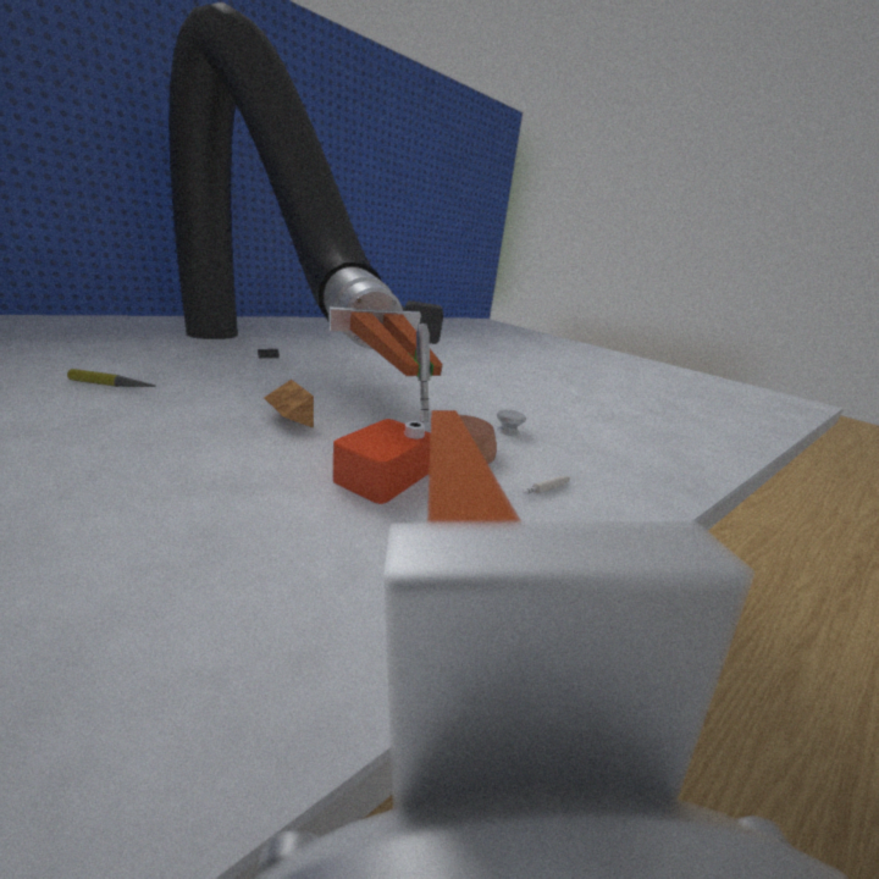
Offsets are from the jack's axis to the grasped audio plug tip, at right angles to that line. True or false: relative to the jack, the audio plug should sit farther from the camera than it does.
True

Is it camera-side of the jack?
Yes.

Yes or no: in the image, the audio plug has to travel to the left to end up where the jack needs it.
Yes

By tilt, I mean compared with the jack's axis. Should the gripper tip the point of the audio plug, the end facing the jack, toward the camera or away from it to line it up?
Away from it

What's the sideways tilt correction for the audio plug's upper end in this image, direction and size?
Right, 8°

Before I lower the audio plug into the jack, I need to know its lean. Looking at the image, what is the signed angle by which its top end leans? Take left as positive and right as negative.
8°
